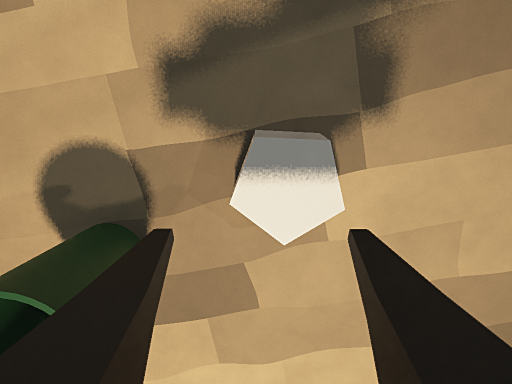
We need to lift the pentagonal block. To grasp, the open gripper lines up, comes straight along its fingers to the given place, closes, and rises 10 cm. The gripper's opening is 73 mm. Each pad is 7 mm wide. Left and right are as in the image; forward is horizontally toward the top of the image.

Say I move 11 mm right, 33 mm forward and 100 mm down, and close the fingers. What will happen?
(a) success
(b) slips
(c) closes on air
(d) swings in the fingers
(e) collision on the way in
a
